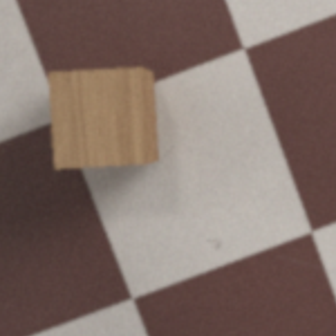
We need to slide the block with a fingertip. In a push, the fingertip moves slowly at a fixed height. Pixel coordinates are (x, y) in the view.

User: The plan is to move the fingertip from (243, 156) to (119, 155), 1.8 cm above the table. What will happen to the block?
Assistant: It slides, and turns clockwise by about 55° (seen from above).
